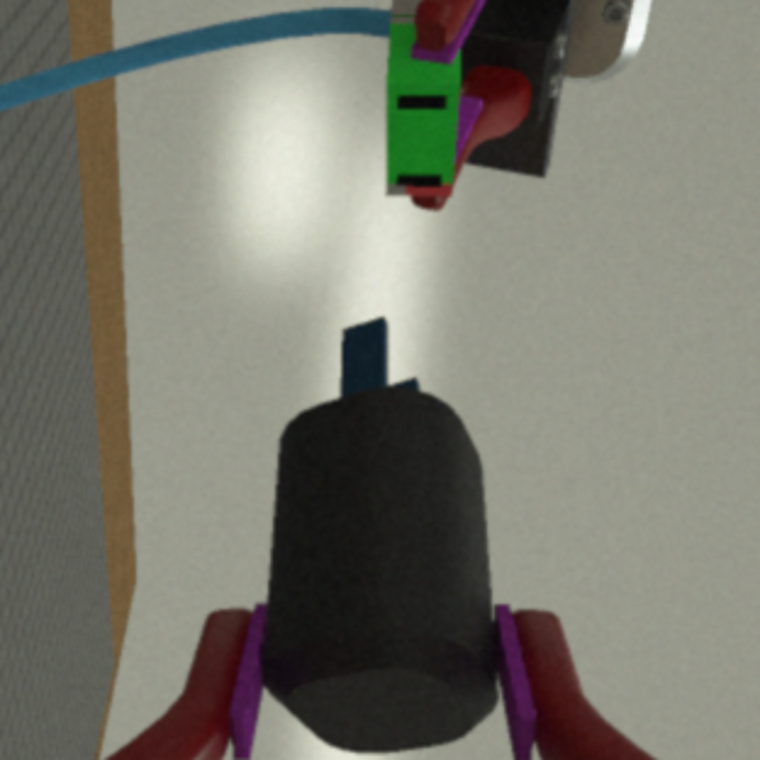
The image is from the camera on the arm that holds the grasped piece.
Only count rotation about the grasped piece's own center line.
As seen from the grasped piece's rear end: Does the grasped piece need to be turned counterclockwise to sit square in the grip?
No

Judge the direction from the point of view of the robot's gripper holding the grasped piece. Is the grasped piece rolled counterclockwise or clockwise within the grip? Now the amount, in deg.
Counterclockwise, 22 deg

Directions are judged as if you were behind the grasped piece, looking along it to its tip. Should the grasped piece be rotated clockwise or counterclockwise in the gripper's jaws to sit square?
Clockwise
